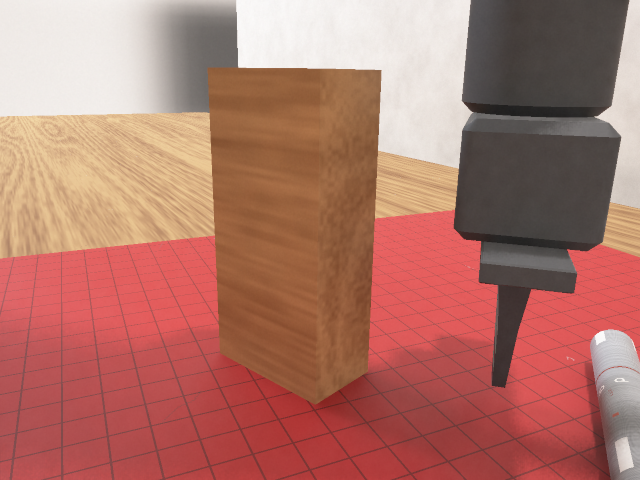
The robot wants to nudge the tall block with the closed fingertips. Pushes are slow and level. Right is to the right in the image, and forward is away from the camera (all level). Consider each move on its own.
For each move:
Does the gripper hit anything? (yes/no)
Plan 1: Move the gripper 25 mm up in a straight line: no
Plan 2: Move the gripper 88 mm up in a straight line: no
